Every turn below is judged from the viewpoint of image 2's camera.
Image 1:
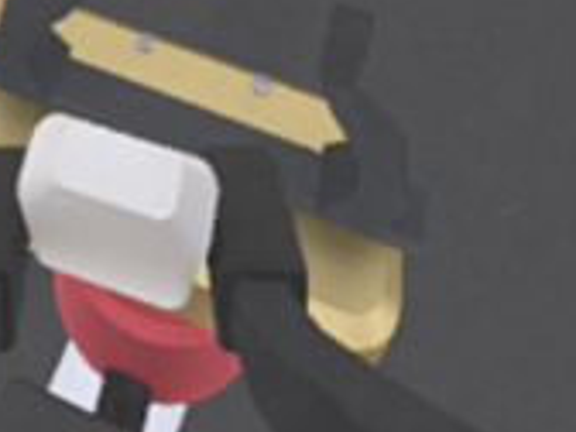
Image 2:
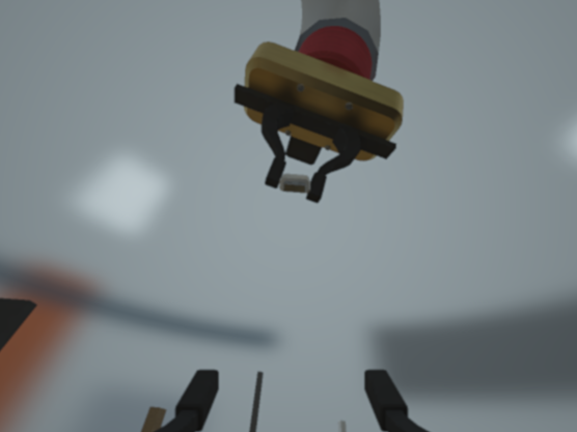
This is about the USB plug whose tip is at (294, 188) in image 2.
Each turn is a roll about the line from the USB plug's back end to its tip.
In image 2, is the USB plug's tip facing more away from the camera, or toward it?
toward

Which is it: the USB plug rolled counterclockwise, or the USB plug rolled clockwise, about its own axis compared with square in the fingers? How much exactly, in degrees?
counterclockwise, 16°

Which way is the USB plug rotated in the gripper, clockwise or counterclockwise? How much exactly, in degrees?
counterclockwise, 16°
